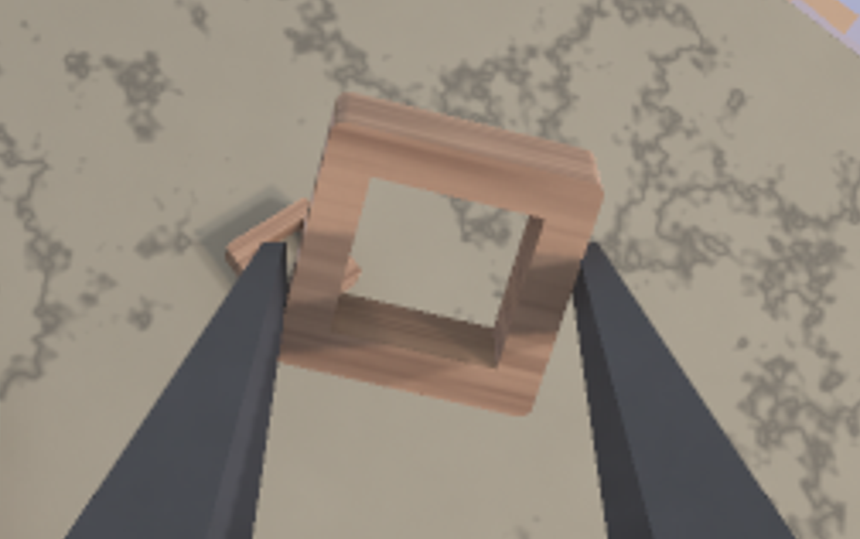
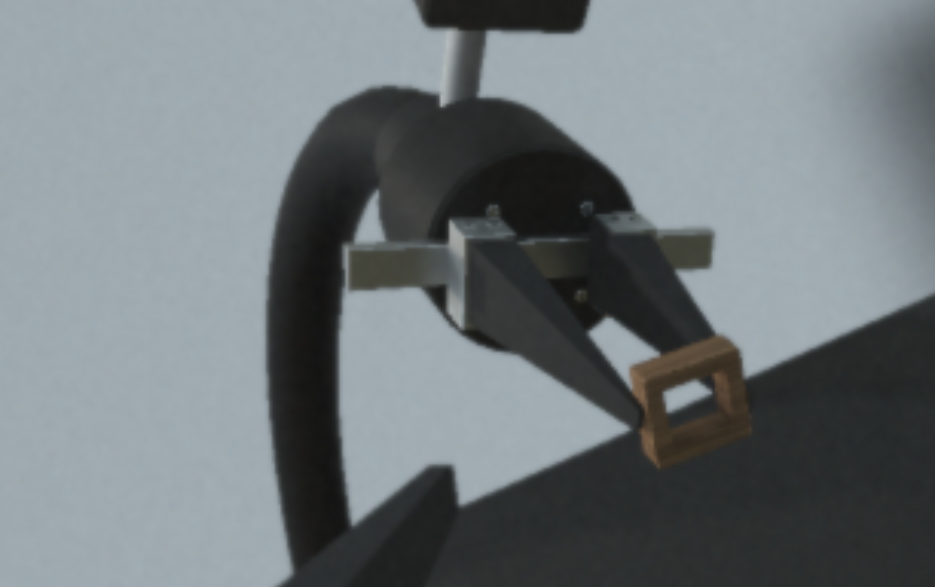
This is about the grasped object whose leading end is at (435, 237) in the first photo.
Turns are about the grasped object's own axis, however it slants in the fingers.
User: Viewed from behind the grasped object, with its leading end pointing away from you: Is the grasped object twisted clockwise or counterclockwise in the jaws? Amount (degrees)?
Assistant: Clockwise, 15°
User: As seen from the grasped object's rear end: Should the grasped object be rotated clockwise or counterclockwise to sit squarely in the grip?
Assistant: Counterclockwise
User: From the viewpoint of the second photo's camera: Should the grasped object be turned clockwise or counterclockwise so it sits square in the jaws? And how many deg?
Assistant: Clockwise, 15°
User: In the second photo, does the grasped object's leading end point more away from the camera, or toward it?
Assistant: Toward
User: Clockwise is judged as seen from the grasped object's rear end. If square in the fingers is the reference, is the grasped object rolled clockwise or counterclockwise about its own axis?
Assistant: Clockwise
